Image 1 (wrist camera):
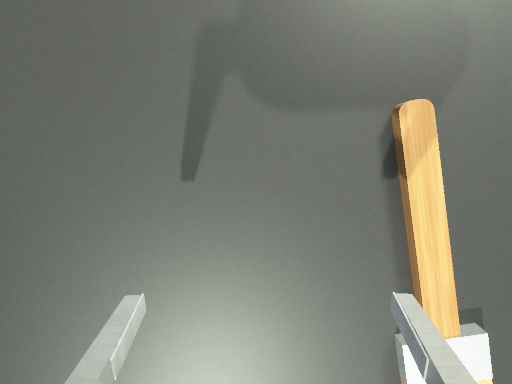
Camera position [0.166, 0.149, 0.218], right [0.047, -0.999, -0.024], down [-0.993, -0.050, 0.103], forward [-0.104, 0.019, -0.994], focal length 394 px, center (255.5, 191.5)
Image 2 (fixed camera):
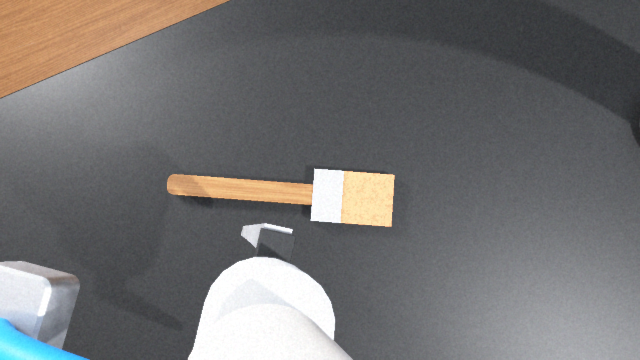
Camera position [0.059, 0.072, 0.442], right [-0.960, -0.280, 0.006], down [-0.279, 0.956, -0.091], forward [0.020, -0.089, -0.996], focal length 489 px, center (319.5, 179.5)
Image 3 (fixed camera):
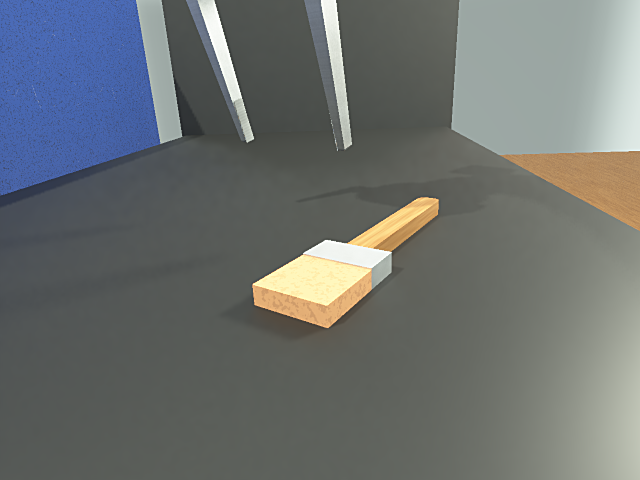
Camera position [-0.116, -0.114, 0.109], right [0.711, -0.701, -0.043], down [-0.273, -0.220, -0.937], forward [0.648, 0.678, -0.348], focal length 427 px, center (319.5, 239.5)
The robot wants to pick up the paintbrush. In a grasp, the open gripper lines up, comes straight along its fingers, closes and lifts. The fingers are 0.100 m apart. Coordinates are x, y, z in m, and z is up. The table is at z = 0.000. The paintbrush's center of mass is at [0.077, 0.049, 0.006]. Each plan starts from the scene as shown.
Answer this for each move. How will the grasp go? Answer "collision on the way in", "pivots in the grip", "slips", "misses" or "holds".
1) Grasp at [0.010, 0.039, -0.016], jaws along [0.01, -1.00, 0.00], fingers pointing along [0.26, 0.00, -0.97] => collision on the way in
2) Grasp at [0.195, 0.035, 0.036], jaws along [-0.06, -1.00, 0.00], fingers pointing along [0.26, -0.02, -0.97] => misses
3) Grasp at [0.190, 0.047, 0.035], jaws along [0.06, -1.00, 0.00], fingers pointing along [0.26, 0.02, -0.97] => misses
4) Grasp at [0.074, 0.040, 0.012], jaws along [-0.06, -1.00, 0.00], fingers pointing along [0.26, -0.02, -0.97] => slips
